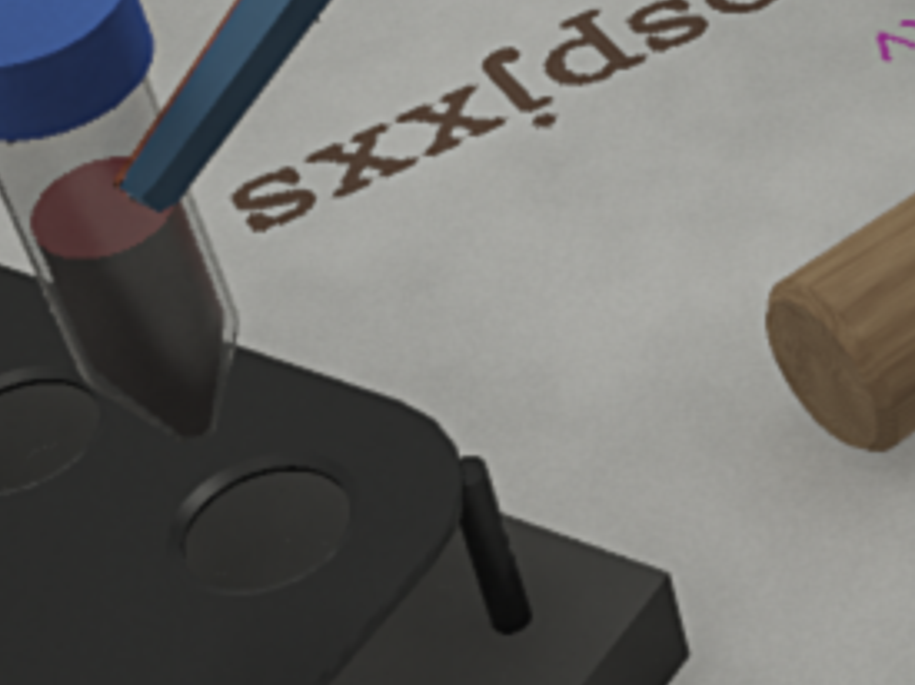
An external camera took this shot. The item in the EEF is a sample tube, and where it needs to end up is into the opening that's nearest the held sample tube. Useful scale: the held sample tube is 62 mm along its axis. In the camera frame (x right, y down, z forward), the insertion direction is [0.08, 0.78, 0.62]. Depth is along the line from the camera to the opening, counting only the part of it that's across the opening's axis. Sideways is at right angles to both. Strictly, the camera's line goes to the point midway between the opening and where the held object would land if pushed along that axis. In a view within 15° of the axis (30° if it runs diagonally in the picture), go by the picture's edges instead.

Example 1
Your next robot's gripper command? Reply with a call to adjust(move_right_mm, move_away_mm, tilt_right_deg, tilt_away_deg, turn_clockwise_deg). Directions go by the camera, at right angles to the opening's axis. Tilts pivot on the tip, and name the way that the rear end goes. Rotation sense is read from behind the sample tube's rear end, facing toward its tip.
adjust(3.1, 1.8, 0, 6, 0)
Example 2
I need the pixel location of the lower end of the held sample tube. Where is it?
(196, 429)
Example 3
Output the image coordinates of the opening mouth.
(264, 521)
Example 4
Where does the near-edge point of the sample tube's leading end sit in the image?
(201, 442)
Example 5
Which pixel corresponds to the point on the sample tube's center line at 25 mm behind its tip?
(130, 270)
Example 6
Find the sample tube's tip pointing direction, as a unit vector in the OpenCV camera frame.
[0.04, 0.72, 0.69]
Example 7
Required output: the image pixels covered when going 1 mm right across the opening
9.4
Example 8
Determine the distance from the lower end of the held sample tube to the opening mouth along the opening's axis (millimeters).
17.9
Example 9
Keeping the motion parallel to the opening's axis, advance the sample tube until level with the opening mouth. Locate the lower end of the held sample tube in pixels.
(241, 543)
